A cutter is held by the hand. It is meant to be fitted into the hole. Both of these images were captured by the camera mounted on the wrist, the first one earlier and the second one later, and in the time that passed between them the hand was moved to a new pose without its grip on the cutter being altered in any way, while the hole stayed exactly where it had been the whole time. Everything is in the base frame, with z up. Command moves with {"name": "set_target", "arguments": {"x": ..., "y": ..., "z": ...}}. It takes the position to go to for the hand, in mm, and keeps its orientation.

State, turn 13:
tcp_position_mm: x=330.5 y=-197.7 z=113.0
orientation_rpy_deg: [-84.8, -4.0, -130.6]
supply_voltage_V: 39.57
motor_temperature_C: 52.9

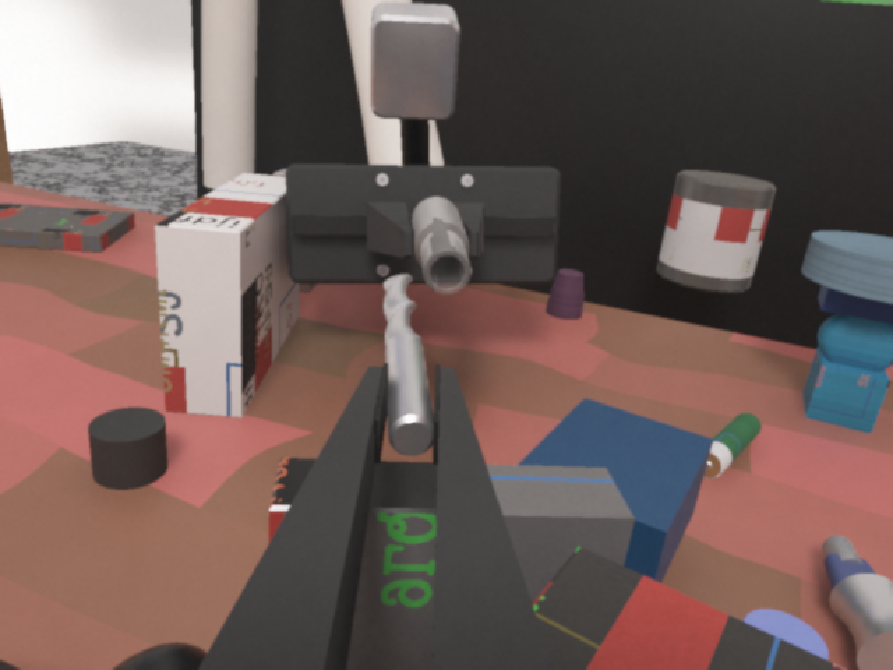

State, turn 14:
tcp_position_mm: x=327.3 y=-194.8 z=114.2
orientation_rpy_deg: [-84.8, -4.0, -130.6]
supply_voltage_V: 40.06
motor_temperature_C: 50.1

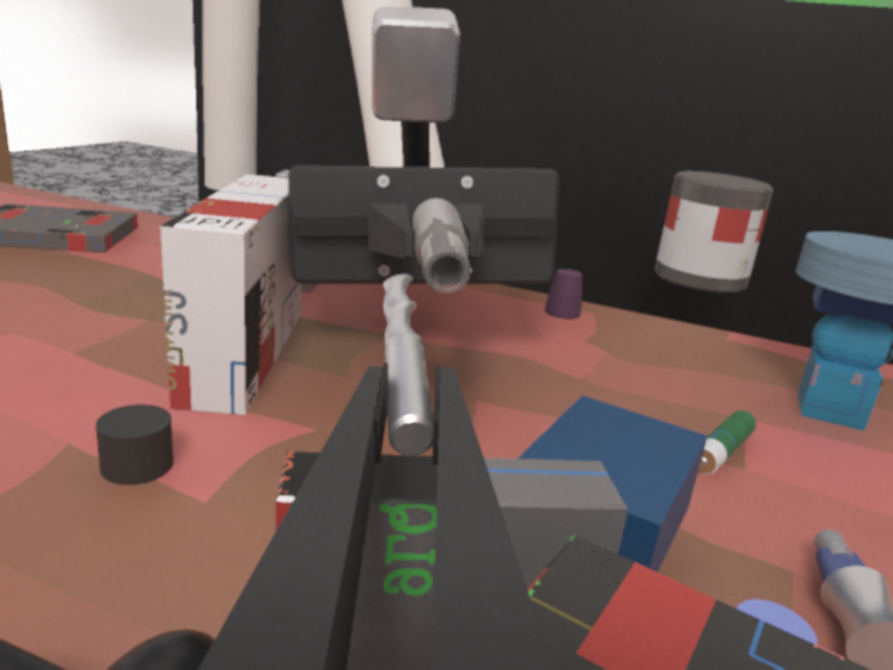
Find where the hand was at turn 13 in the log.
x=330.5 y=-197.7 z=113.0
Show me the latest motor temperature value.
50.1 C
